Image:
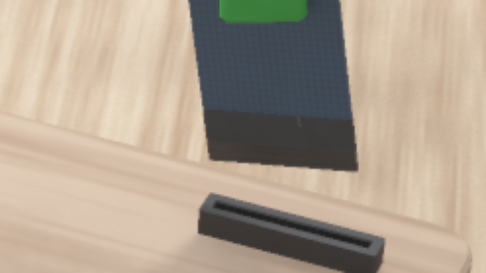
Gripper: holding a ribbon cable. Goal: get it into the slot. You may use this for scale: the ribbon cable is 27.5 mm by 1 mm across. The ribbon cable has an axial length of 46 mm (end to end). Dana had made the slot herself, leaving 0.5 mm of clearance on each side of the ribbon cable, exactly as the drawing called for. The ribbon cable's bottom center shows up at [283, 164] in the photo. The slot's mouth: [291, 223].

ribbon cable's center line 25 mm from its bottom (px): [267, 34]
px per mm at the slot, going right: 5.8
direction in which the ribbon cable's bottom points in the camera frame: [0.13, 0.88, 0.45]
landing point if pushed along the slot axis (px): [279, 212]
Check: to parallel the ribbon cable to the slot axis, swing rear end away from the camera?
no
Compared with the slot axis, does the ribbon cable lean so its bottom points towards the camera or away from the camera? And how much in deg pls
towards, 5°
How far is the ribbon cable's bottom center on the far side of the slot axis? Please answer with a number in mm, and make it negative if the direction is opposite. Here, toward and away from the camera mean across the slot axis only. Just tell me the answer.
3.3
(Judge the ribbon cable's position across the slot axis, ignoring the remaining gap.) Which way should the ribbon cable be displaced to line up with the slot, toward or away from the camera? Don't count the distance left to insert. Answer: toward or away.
toward
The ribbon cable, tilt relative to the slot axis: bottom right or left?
right
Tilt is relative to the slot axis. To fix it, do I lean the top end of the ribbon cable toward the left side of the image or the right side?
Right side
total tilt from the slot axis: 12°
